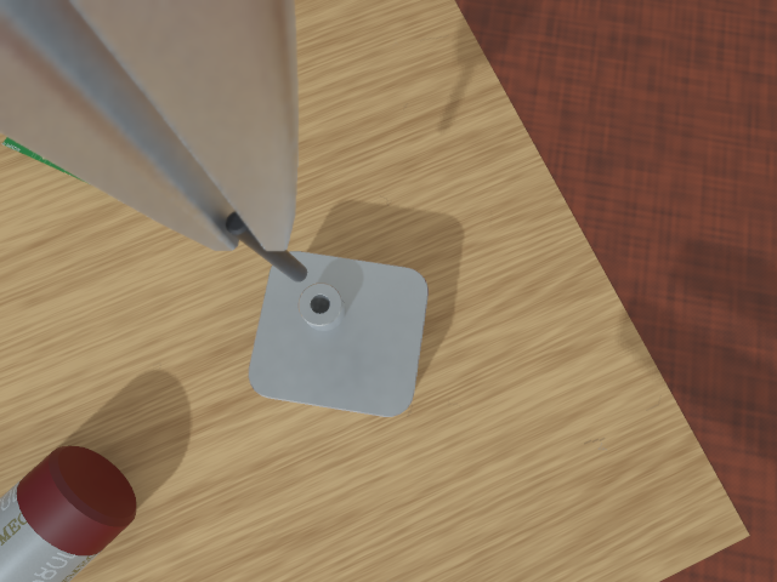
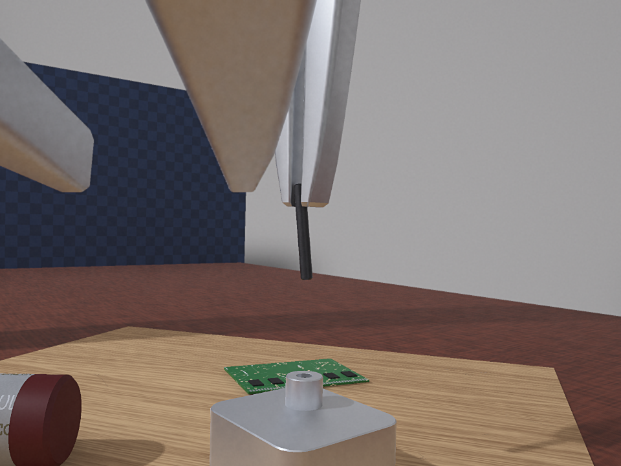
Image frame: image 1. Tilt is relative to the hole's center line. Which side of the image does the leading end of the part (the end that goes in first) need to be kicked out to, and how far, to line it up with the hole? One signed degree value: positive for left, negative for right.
8°
